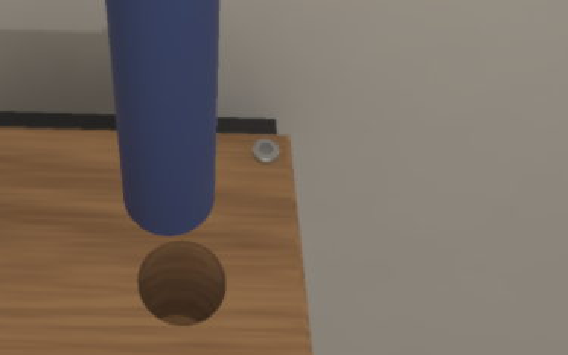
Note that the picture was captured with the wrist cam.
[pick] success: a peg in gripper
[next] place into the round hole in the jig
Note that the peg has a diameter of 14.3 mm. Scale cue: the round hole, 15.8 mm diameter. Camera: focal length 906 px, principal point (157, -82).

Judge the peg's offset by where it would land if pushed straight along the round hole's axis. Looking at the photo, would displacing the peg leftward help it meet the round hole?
No
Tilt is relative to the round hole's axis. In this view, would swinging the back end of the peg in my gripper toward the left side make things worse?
Yes
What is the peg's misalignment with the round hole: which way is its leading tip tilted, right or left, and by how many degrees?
Right, 3 degrees
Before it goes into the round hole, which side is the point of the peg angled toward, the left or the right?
It's angled toward the right.
